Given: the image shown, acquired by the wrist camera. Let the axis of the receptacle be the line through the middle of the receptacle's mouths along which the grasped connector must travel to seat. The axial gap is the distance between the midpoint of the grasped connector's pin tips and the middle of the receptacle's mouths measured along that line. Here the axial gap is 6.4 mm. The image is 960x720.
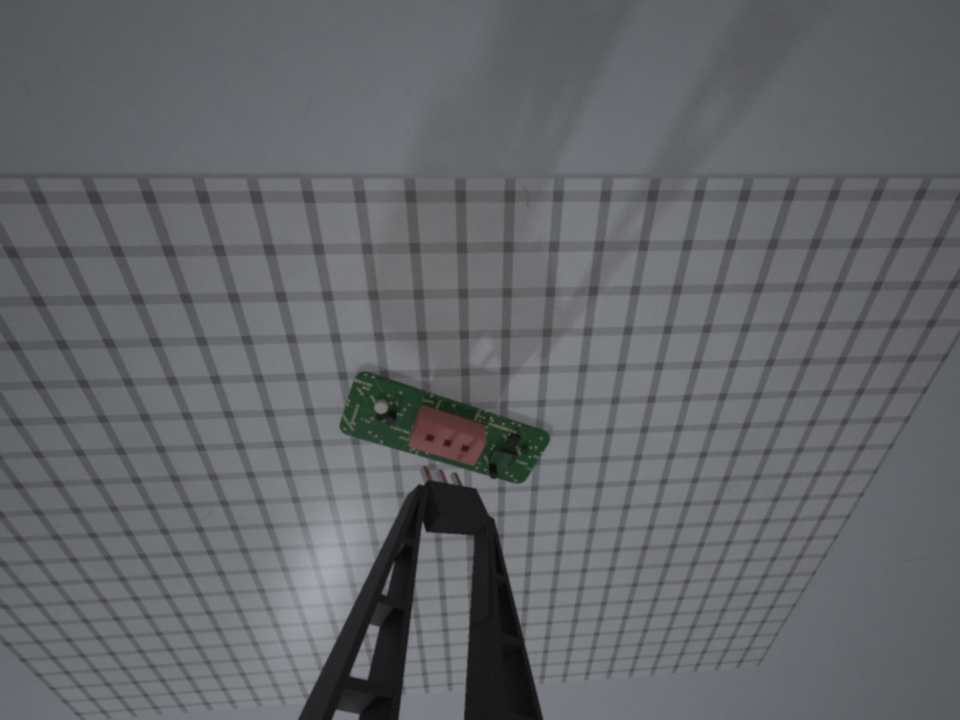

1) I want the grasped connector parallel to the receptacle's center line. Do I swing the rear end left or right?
Left
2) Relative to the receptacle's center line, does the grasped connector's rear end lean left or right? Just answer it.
Right
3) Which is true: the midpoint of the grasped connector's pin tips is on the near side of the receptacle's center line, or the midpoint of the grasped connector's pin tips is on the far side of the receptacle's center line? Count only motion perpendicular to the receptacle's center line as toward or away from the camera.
Far side
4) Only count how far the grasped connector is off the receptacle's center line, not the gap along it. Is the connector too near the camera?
No
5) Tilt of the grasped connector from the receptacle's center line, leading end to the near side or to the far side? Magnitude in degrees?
7° to the near side
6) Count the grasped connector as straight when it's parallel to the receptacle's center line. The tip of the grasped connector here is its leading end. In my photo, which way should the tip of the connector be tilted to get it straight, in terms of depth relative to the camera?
Away from the camera
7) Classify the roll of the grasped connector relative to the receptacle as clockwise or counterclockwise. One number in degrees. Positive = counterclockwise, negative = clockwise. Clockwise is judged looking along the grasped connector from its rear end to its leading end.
-14
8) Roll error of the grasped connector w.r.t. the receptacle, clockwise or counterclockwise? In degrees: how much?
14° clockwise
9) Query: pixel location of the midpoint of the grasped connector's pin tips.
(439, 471)
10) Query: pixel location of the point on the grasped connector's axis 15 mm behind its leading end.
(450, 500)
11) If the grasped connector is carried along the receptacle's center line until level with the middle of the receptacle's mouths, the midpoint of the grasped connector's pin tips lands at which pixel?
(439, 460)
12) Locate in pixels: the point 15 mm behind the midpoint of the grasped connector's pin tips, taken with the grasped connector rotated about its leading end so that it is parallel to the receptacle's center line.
(437, 499)
